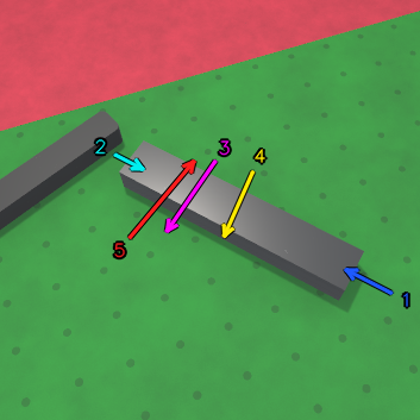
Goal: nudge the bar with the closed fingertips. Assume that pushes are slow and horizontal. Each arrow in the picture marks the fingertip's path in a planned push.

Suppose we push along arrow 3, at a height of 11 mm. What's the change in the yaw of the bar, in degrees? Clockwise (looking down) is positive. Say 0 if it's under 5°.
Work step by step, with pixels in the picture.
The push goes from (215, 161) to (167, 230).
In the picture, it goes mostly down.
The center of mass is at (236, 216).
The push's line passes left of the center of mass.
Pushing down, left of the center of mass, turns it counterclockwise.
Answer: -31
